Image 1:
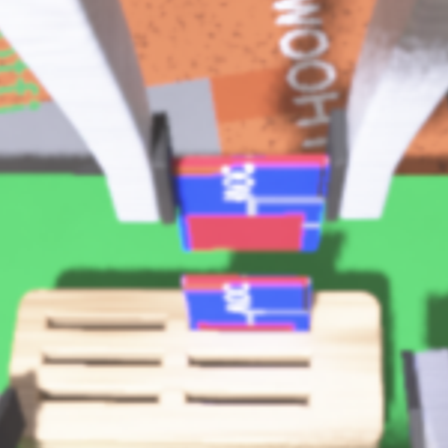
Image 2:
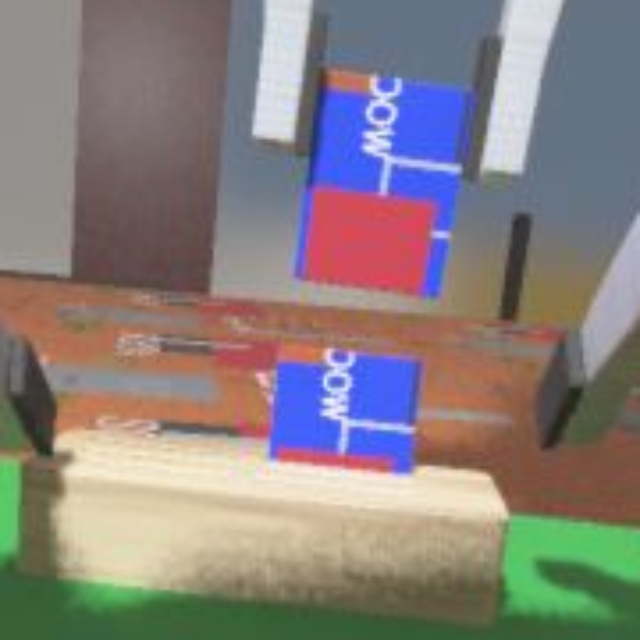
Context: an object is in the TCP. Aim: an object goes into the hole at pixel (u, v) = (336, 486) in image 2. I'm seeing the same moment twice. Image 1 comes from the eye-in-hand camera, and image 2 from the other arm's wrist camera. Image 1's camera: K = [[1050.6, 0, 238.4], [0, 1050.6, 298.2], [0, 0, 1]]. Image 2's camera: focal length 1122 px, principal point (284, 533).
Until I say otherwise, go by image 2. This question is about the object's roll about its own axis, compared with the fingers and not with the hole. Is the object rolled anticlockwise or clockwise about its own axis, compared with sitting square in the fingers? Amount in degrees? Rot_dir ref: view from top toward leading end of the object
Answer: 0 degrees

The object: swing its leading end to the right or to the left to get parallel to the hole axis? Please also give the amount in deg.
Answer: right, 2 degrees

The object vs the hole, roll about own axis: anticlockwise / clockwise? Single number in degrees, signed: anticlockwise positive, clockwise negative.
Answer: 2

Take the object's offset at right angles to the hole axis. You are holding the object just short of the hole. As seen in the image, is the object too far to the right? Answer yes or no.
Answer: Yes

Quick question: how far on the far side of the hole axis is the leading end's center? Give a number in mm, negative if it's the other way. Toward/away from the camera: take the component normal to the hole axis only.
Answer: 18.0

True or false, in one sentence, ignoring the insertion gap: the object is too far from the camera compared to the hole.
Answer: True, it is too far from the camera.

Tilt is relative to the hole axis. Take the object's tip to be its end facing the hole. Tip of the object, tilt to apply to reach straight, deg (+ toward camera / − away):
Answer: 6°

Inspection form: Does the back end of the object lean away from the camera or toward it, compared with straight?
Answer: The back end leans 6° toward the camera.
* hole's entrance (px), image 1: (247, 396)
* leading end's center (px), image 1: (249, 244)
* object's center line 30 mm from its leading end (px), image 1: (249, 167)
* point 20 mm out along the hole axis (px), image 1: (242, 357)
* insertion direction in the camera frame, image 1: [0.05, 0.44, 0.90]
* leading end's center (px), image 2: (365, 288)
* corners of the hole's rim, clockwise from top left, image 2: (258, 476), (414, 493), (415, 497), (257, 480)
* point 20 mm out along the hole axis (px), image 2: (350, 359)
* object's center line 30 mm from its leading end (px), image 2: (395, 94)
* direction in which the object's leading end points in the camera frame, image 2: [-0.13, 0.92, 0.37]
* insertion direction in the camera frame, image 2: [-0.09, 0.96, 0.28]
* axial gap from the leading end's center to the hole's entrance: 29.7 mm
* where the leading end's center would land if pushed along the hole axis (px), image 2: (345, 463)
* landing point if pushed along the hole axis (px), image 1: (255, 314)

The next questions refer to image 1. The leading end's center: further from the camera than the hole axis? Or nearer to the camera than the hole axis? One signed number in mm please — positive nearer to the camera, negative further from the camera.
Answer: -17.7

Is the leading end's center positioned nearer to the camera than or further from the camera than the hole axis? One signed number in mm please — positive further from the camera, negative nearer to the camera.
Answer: 17.7

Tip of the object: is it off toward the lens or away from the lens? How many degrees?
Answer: Away from the lens, 6°

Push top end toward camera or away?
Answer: away
